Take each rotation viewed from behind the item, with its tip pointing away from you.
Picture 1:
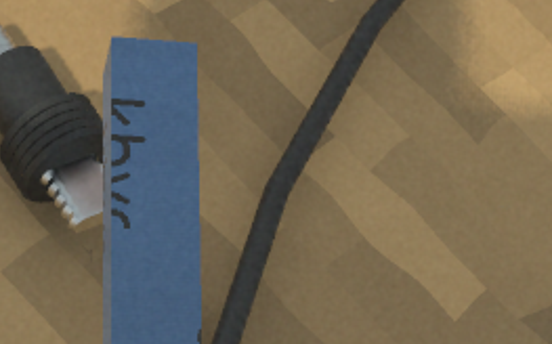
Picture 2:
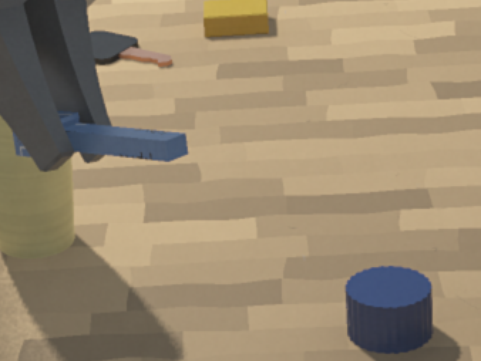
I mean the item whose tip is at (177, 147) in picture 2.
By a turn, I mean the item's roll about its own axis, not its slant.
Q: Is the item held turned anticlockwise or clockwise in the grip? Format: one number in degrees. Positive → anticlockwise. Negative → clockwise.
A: -7
